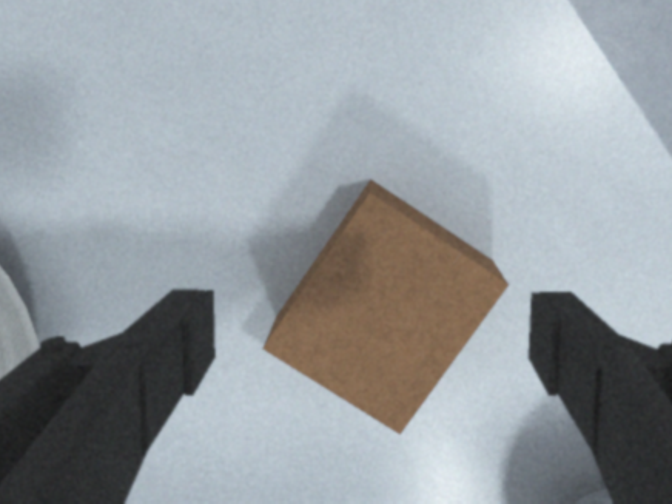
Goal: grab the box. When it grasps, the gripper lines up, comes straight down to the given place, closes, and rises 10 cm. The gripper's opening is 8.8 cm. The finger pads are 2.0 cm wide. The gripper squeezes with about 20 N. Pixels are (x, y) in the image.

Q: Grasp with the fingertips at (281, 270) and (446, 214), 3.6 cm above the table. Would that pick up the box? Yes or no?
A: No
